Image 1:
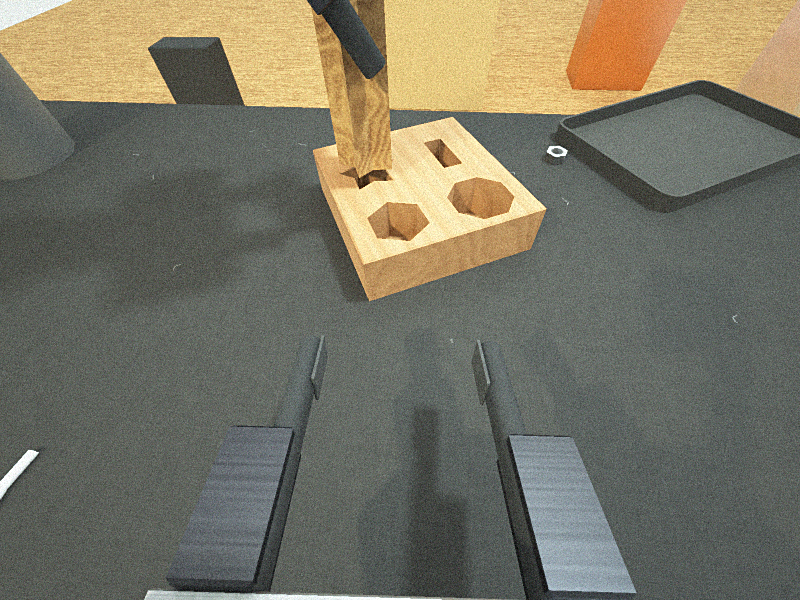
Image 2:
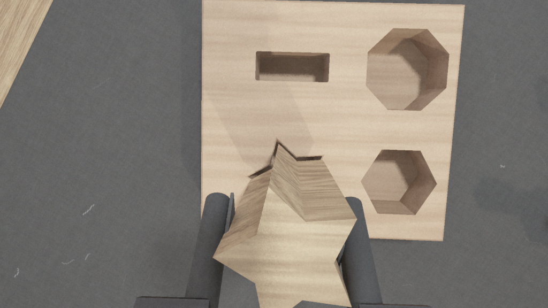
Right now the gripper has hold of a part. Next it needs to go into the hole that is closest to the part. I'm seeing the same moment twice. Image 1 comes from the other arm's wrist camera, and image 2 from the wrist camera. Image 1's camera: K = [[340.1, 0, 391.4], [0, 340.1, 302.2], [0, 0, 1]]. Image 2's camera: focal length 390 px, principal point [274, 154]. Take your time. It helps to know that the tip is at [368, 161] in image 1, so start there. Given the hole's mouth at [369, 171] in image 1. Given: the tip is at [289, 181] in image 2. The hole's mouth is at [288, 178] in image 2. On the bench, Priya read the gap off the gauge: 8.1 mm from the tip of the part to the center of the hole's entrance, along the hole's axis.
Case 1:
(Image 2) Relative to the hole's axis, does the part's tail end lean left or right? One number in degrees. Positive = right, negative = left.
0
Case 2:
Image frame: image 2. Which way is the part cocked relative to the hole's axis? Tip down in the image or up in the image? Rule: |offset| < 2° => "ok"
ok
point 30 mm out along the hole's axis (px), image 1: [364, 130]
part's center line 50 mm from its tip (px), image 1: [359, 83]
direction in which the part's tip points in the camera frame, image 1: [0.04, 0.59, 0.81]
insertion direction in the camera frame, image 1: [0.04, 0.59, 0.81]
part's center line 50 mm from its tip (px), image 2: [289, 207]
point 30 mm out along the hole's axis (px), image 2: [288, 191]
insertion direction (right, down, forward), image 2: [0.03, -0.13, 0.99]
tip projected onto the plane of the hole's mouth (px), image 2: [289, 178]
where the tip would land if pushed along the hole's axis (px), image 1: [369, 171]
